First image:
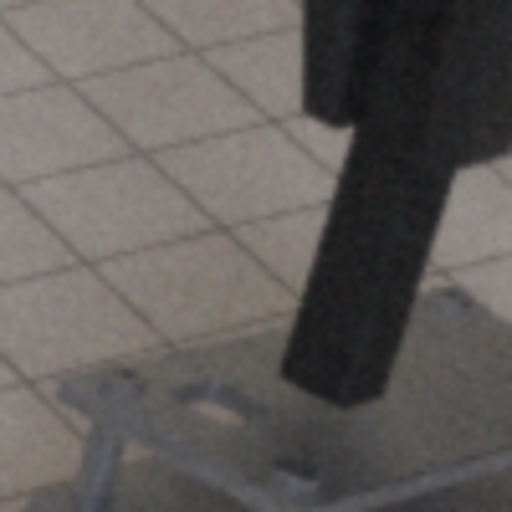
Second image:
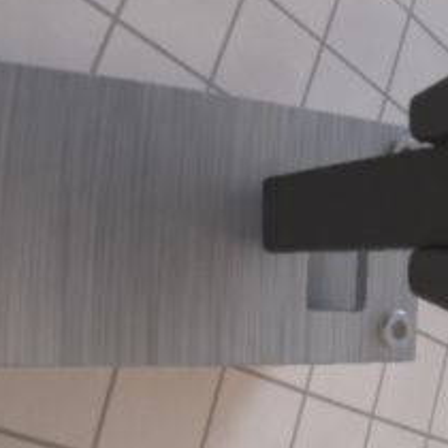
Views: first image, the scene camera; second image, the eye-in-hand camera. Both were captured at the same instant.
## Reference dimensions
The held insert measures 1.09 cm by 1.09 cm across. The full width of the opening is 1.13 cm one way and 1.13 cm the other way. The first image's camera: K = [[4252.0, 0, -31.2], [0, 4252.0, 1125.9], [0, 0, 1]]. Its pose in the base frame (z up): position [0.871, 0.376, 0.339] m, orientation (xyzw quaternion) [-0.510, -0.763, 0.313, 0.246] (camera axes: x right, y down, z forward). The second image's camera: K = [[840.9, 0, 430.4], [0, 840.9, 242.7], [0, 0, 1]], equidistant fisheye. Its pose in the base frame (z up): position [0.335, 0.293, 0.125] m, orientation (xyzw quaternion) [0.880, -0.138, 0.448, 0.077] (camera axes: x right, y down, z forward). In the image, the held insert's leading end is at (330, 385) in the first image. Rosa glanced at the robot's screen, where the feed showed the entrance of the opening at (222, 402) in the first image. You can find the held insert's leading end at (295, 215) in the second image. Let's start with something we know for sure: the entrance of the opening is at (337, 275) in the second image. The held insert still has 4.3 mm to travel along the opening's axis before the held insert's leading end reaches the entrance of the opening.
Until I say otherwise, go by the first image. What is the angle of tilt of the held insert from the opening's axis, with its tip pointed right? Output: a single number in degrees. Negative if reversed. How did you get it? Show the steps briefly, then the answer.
Tip at (330, 385)
30 mm back along its center line: (400, 167)
If it were straight, that would be at (395, 164)
The difference has a component of 4.9 px right
At about 8.04 px/mm, that's 4.9 / 8.04 = 0.6 mm
Its rear end leans asin(0.6 / 30) = 1° that way, so its tip points left
Final answer: -1

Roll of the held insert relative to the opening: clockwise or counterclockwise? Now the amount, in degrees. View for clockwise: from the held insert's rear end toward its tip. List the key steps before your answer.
Across its tip, its midline runs from (296, 367) to (364, 403)
Matched to the opening, that would run from (298, 367) to (363, 404)
So it's rolled about 3° counterclockwise
Final answer: counterclockwise, 3 degrees

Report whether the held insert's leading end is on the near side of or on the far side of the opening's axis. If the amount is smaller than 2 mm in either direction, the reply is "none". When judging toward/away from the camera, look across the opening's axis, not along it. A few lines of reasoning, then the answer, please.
The first image: tip at (330, 385), opening at (222, 402)
The second image: tip at (295, 215), opening at (337, 275)
Let g be the gap along the axis, d the offset away from the first image's camera, and s the offset to the right in the first image
s ≈ 12.7 mm
In the first image it looks 5.7 mm out along the axis: 0.93 g + 0.36 d = 5.7
In the second image it looks -6.6 mm out along the axis: 0.55 g - 0.71 d - 0.44 s = -6.6
Solving: g = 4.3 mm, d = 4.7 mm
Final answer: far side

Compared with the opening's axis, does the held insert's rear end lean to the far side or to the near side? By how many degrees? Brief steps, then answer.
If it were straight, the held insert would be seen about 70° from end-on
It's seen about 69° from end-on
Its rear end leans 70 - 69 = 1° to the near side, so its tip points to the far side
Final answer: near side, 1 degree
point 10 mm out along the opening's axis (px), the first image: (242, 329)
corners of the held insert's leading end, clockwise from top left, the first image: (273, 374), (319, 360), (387, 396), (342, 411)
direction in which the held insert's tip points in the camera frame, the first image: [-0.24, 0.81, 0.53]
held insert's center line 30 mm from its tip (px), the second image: (426, 201)
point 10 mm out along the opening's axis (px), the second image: (375, 277)
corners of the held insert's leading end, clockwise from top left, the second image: (262, 176), (327, 179), (327, 253), (262, 253)
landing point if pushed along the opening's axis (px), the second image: (281, 216)
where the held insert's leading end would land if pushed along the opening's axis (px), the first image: (321, 416)
